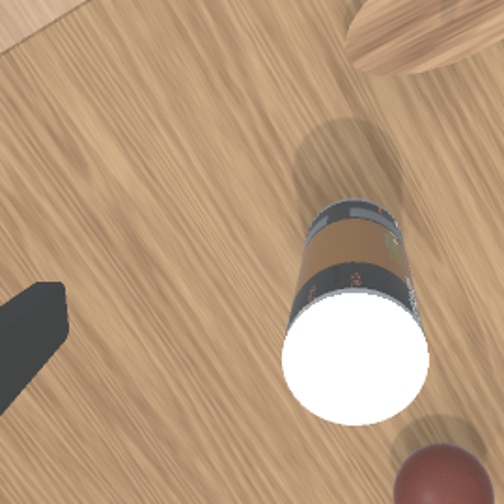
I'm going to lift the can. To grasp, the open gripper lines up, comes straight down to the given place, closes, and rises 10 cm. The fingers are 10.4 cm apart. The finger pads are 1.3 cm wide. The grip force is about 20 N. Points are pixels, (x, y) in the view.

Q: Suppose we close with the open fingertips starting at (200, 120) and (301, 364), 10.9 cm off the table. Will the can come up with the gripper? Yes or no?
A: No
